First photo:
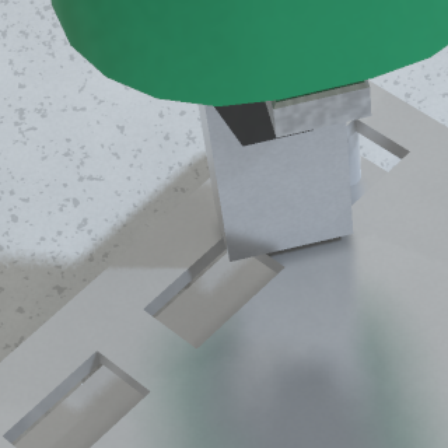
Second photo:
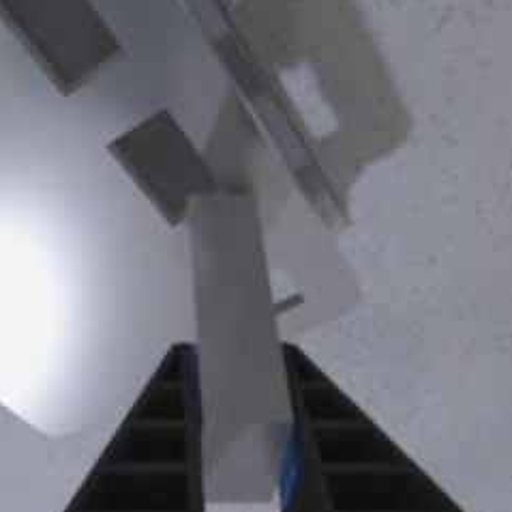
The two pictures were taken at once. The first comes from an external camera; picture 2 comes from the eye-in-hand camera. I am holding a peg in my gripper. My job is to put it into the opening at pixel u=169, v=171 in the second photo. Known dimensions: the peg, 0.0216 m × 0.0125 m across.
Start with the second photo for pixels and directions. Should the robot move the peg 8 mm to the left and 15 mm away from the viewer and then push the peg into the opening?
Not yet. That move goes the wrong way. Roll the peg 35 degrees anticlockwise, as seen from its tail end. Move the peg 8 mm to the left and 15 mm toward the viewer. Then guide it straight in.
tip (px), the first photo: (283, 220)
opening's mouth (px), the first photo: (214, 288)
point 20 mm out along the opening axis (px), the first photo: (201, 214)
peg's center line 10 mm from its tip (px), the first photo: (279, 183)
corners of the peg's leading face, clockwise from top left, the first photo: (215, 207), (335, 179), (353, 233), (229, 262)
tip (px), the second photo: (216, 241)
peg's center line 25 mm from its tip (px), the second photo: (226, 336)
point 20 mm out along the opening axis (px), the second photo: (172, 245)
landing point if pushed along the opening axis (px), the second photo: (215, 234)
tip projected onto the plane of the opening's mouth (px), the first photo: (284, 226)
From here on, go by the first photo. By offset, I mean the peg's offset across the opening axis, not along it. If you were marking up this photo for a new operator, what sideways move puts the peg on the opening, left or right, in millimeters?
Left, 13 mm
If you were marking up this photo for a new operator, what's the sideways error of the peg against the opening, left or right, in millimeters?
Right, 13 mm
